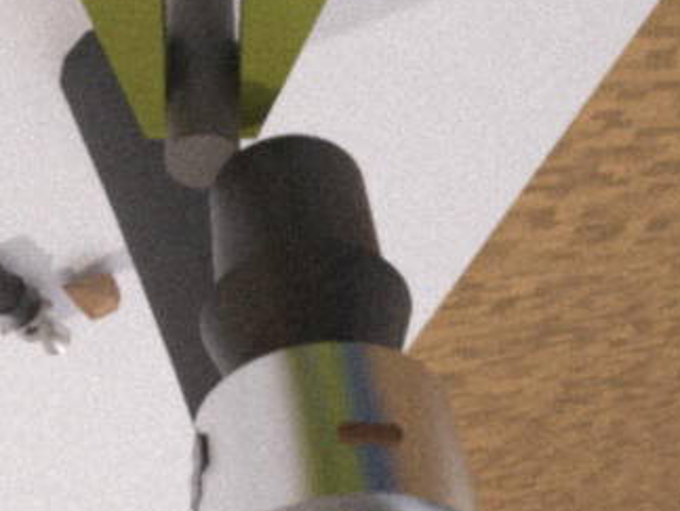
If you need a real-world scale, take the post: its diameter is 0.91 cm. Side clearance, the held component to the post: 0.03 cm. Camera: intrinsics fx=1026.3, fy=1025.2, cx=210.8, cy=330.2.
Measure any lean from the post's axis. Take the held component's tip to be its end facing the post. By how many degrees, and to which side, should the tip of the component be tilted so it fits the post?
2° to the right
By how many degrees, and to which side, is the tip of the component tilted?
2° to the left
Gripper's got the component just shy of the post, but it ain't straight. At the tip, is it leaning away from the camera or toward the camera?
Away
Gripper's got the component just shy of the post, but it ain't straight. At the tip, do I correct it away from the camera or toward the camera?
Toward
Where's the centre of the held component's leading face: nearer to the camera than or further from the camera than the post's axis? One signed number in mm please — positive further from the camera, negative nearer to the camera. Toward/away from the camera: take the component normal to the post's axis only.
5.1
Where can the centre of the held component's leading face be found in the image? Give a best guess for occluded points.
x=287, y=196
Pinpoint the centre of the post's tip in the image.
x=203, y=161
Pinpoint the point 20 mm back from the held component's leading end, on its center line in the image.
x=305, y=313
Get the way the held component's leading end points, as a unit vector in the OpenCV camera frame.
[-0.04, -0.72, 0.69]
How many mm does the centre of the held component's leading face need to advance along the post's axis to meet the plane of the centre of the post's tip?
1.6 mm
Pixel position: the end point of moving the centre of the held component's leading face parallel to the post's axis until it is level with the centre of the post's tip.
x=286, y=186
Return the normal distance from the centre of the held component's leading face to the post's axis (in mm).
11.2
